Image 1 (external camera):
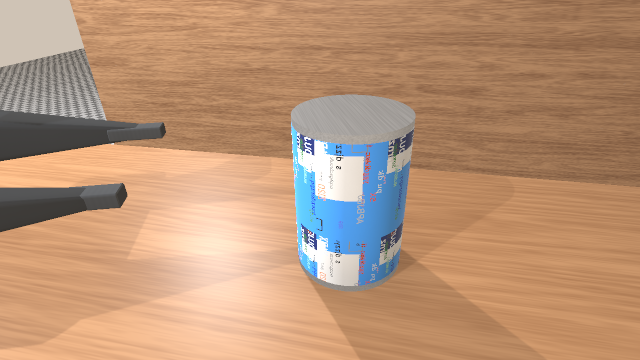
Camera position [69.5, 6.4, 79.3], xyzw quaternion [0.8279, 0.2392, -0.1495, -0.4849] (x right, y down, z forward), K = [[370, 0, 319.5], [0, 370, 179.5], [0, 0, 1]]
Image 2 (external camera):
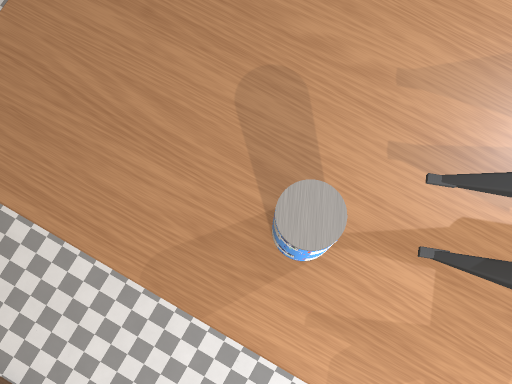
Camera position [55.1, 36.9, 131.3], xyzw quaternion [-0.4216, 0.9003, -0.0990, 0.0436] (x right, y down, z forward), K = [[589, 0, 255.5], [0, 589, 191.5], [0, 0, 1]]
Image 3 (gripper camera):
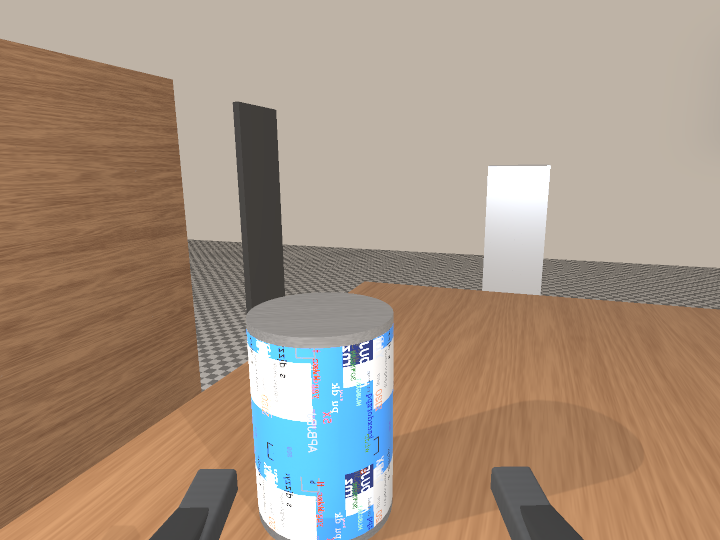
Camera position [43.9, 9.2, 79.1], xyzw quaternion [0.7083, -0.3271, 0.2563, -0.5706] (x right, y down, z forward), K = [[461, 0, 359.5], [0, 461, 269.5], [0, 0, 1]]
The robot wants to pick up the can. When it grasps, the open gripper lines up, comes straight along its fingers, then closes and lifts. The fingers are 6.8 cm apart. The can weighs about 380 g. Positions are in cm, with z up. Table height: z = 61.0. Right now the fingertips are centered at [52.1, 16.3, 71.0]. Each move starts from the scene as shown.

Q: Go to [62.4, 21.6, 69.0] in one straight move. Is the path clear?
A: No.

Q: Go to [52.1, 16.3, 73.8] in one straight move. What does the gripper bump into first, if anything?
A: Nothing

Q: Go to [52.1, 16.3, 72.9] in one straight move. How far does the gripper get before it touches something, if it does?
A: All the way

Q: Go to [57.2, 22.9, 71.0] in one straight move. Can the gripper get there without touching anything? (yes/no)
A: yes
